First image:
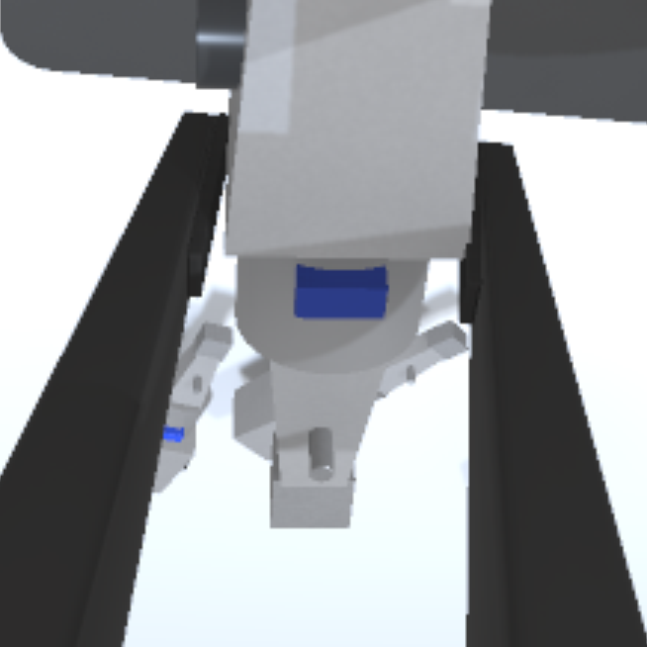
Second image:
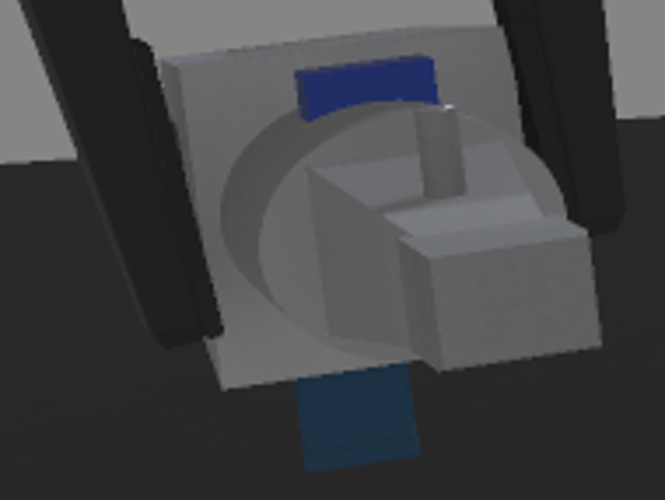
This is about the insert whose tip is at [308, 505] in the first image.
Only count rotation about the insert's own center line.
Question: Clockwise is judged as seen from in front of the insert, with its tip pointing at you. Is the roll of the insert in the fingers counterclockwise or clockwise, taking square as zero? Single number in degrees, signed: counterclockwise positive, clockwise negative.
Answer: -7
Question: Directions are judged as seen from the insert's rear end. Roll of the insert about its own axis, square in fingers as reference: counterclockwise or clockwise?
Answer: counterclockwise
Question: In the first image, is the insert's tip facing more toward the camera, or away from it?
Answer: away
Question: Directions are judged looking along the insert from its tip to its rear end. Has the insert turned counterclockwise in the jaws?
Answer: no
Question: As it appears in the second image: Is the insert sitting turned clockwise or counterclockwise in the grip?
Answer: clockwise
